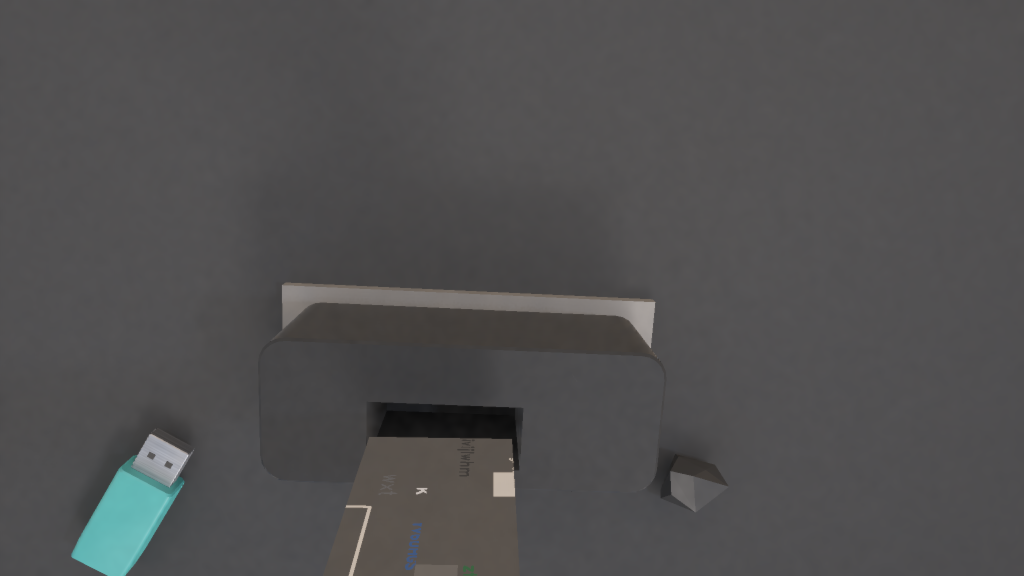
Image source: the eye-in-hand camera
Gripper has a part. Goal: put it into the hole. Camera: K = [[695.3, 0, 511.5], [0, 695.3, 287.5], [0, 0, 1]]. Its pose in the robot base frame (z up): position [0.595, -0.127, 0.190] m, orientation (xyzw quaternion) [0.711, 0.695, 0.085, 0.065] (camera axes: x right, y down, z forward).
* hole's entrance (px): [444, 436]
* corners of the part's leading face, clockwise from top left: [369, 436], [511, 439], [510, 479], [370, 477]
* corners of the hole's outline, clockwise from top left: [366, 401], [523, 407], [519, 470], [365, 465]
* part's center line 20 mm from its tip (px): [433, 515]
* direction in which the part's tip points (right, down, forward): [-0.03, -0.30, 0.96]
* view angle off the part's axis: 31 degrees
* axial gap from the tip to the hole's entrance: 12.8 mm
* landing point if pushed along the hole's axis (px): [444, 433]
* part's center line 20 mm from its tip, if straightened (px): [433, 506]
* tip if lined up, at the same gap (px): [440, 461]
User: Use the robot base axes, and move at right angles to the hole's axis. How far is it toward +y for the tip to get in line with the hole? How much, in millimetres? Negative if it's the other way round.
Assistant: -0.1
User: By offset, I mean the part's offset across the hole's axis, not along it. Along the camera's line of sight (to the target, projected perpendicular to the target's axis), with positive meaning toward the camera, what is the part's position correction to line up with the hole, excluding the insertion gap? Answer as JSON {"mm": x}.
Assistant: {"mm": -0.7}
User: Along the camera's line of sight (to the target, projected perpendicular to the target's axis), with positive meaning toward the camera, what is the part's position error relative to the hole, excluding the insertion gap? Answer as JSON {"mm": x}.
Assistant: {"mm": 0.7}
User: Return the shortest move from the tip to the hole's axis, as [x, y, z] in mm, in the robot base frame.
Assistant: [0.7, -0.1, 0.0]
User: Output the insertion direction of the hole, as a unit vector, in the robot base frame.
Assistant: [0.00, 0.00, -1.00]
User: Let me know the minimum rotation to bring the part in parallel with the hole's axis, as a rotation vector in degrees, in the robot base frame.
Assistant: [0, -5, 0]
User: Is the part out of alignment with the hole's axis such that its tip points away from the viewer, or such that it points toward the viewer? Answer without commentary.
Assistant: toward
